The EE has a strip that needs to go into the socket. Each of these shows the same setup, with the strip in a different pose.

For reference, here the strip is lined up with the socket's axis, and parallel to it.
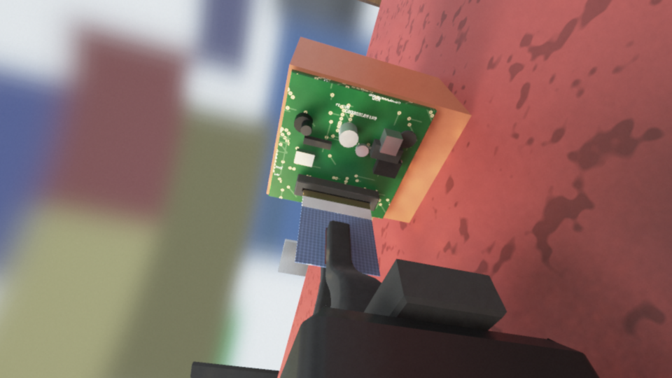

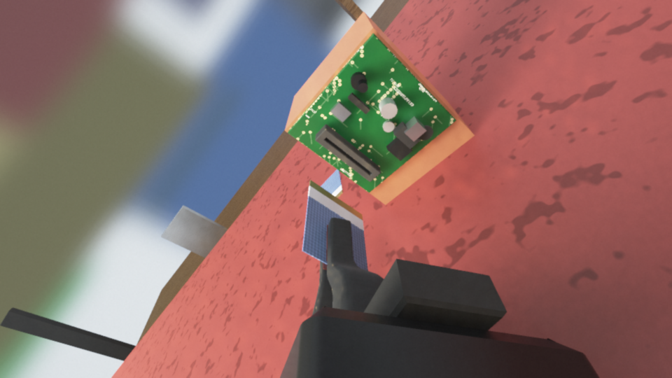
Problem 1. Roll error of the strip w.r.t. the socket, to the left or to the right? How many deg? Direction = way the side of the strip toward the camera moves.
1 deg left
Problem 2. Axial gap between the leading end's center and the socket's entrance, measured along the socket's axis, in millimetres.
23 mm

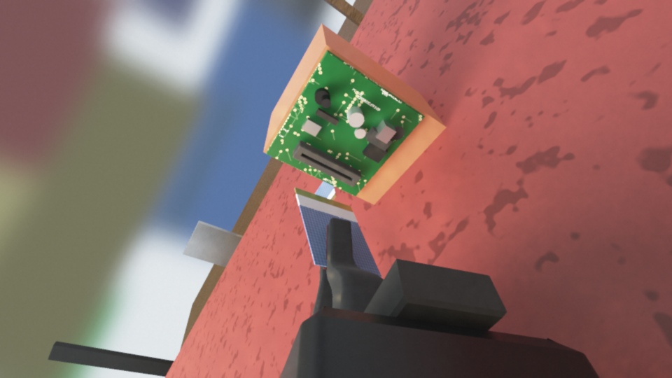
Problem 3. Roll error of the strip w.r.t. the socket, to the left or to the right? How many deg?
1 deg right
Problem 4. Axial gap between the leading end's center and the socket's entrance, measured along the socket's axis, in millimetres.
25 mm

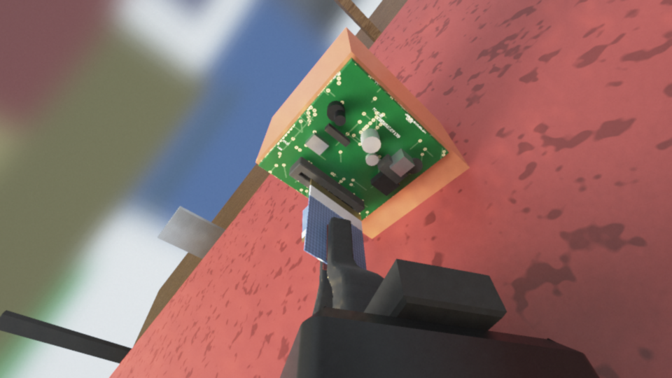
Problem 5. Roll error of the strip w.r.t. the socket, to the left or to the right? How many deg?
2 deg right
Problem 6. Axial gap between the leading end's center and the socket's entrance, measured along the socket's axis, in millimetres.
0 mm

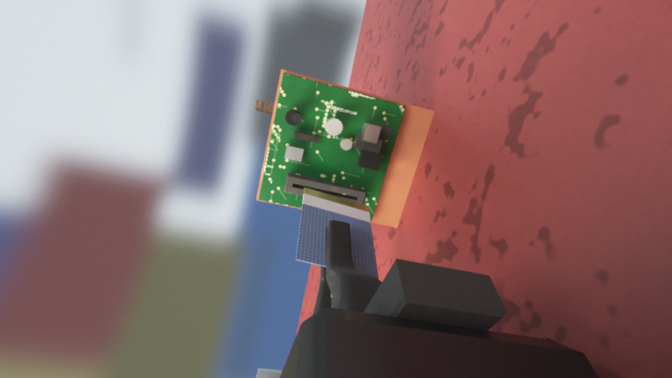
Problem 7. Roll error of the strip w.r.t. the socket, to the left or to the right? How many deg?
6 deg right
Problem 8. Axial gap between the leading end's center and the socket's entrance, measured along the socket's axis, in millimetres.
6 mm

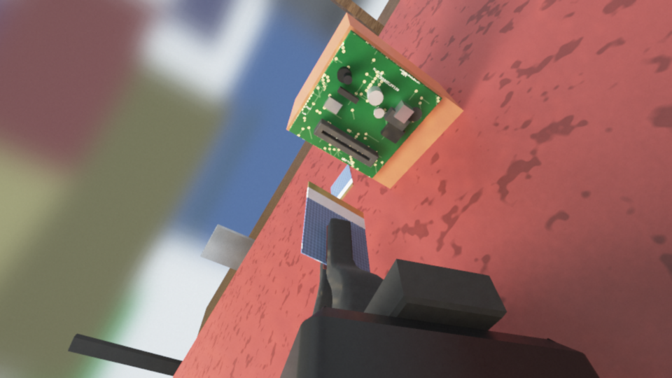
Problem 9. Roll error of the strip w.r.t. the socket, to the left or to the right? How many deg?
4 deg right
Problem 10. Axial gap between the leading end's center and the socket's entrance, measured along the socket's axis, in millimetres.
36 mm
